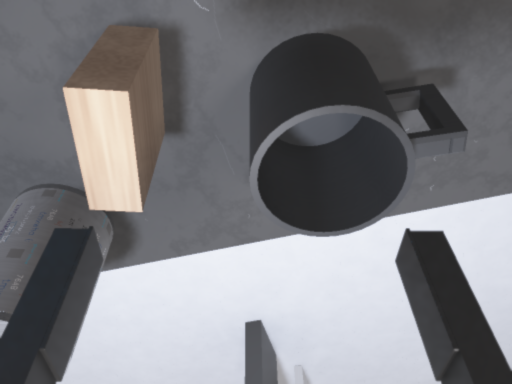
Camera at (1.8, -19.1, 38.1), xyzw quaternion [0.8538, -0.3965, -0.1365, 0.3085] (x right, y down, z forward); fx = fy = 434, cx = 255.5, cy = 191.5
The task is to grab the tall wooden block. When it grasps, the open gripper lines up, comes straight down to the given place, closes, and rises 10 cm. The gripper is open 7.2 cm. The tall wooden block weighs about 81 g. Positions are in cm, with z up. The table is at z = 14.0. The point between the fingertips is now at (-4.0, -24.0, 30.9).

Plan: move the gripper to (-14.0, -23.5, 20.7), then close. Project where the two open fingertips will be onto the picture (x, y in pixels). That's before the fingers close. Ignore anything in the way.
(52, 200) and (189, 201)

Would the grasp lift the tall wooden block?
Yes

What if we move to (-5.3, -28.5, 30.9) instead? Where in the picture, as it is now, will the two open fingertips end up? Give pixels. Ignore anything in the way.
(217, 334) and (458, 334)

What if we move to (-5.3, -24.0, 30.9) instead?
(75, 270) and (359, 271)

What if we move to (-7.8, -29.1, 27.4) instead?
(196, 289) and (380, 290)

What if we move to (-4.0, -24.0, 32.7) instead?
(75, 306) and (422, 307)

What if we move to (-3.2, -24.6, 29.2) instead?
(150, 190) and (420, 193)

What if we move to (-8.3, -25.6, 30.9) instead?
(81, 343) and (320, 343)
